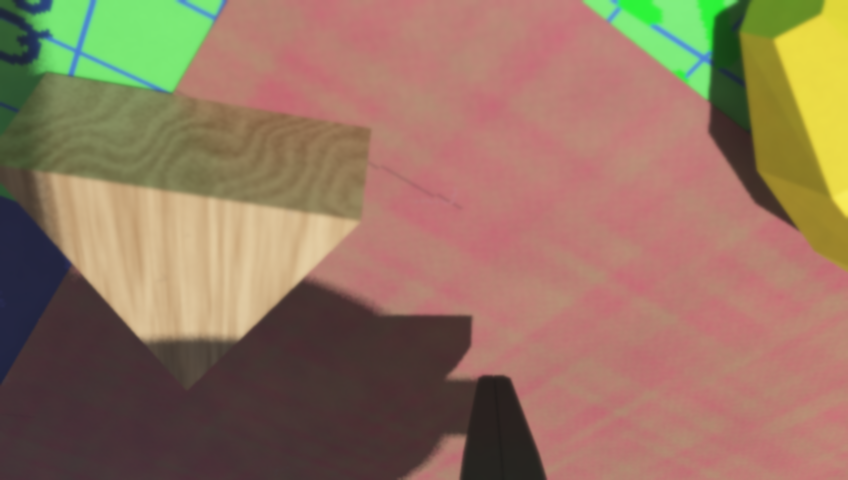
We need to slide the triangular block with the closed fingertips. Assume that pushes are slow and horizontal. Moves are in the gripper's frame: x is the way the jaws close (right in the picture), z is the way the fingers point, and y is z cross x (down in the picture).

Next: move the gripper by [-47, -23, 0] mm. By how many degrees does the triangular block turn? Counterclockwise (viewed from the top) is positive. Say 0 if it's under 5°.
-22

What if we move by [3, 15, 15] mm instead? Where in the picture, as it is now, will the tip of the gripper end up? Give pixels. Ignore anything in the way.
[501, 368]
